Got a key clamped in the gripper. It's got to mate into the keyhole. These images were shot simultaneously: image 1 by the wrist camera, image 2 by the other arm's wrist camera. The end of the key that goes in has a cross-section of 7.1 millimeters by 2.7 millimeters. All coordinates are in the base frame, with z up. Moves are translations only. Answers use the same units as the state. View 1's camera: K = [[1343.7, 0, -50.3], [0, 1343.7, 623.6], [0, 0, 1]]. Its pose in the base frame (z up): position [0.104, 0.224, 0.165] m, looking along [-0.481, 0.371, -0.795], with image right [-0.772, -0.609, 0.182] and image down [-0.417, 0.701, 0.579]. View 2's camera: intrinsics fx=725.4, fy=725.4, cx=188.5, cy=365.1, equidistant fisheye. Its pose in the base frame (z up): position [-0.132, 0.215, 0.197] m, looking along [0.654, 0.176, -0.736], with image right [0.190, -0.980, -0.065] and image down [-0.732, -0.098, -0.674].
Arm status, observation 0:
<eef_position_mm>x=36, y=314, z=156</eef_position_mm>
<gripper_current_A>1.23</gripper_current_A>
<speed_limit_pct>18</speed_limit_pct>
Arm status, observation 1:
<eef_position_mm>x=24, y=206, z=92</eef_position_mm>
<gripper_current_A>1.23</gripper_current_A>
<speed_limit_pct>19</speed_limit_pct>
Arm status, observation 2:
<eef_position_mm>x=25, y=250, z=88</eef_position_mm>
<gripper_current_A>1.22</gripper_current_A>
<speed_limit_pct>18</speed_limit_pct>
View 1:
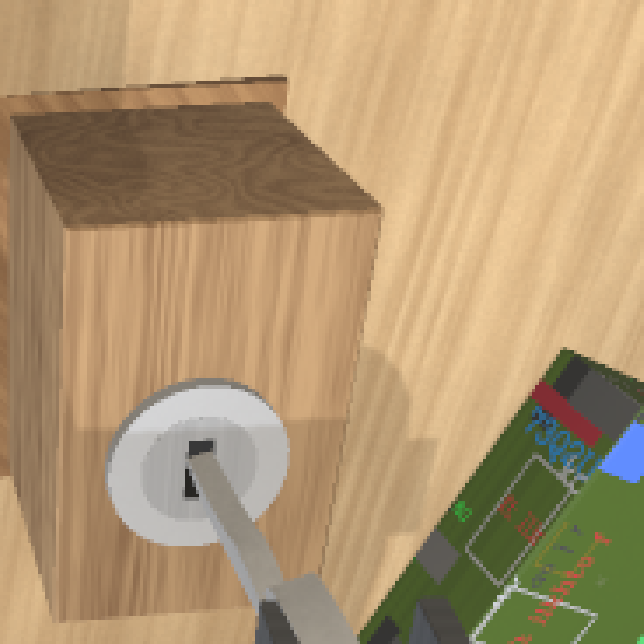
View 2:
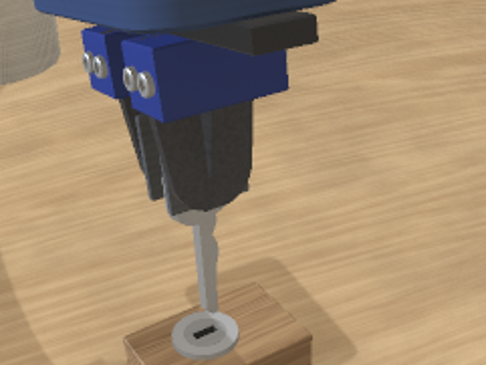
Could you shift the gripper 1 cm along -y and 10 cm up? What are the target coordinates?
x=25, y=240, z=188
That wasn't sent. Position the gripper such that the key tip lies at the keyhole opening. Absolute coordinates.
x=21, y=252, z=83
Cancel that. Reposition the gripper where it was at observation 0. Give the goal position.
x=36, y=314, z=156
